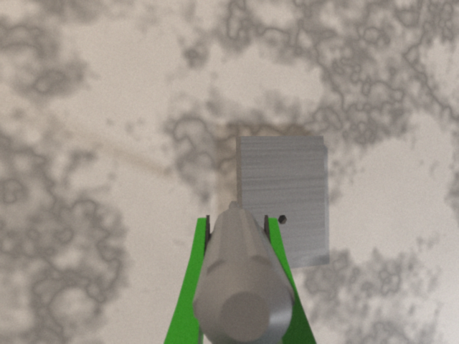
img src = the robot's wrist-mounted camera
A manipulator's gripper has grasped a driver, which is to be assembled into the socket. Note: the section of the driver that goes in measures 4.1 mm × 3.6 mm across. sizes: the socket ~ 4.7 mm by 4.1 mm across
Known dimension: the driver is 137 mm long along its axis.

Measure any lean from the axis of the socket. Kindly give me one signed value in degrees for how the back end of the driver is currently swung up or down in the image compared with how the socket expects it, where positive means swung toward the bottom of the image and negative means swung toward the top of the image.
+5°
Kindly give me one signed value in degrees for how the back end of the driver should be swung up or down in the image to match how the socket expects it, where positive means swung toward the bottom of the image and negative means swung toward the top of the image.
-5°
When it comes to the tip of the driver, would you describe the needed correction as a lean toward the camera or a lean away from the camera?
Toward
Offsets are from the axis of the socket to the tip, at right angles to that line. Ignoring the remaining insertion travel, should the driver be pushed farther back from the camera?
Yes.
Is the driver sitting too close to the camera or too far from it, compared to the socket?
Too close
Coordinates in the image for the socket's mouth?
[282, 219]
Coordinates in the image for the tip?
[233, 205]
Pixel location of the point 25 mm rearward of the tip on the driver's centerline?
[234, 212]
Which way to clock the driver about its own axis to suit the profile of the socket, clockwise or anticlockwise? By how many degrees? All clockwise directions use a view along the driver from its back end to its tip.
Can't tell exactly from this view: somewhere between 13 deg clockwise and 16 deg anticlockwise. I'd look again from closer, or from another side.
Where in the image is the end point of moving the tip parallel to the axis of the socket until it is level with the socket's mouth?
[227, 203]
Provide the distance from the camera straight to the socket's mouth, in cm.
21.1 cm
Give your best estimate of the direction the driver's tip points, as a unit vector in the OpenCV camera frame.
[0.00, -0.02, 1.00]
